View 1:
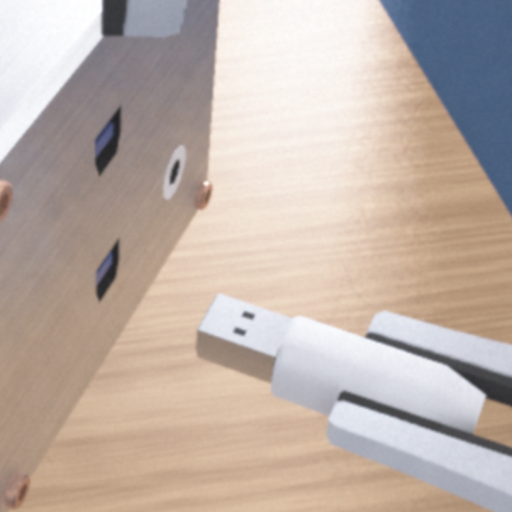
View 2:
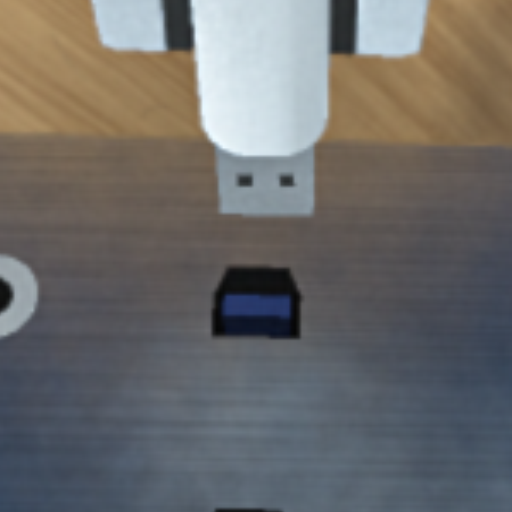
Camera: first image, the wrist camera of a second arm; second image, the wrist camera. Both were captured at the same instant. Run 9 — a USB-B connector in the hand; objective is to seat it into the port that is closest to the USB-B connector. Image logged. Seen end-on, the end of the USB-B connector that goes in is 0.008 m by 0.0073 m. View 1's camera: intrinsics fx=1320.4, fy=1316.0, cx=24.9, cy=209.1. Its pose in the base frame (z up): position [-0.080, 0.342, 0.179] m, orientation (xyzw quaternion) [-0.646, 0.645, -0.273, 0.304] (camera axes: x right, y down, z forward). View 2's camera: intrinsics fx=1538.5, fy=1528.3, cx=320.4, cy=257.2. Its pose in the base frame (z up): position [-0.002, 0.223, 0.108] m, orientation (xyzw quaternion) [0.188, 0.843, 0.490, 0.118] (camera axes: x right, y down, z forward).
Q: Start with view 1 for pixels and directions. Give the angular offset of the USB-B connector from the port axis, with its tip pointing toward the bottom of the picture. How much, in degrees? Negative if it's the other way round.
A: -1
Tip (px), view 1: [205, 327]
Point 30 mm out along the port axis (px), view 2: [249, 126]
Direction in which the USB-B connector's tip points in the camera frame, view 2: [-0.01, 0.51, 0.86]

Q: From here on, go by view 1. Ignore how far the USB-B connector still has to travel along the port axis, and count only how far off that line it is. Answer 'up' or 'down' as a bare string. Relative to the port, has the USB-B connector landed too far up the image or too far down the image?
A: down

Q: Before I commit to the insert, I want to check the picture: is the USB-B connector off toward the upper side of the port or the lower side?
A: It's off toward the lower side in the picture.
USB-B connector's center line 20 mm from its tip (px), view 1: [337, 374]
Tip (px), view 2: [268, 181]
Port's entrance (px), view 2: [257, 301]
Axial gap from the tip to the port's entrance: 16 mm
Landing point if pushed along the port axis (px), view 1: [104, 293]

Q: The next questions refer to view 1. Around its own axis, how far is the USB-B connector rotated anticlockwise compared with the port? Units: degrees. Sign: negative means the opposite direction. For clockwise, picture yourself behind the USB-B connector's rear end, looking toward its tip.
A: 0
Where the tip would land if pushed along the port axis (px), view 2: [270, 270]

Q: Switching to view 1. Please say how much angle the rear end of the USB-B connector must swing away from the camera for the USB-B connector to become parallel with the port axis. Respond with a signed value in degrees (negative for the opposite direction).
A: -1

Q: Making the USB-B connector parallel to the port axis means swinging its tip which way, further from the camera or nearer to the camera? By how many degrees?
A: 1 degree further
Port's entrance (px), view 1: [107, 272]

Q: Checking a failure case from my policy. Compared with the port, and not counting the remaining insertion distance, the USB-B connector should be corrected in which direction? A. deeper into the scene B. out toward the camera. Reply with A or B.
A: B
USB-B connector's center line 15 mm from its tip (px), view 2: [264, 78]

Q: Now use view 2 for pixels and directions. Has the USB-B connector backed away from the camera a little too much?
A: Yes
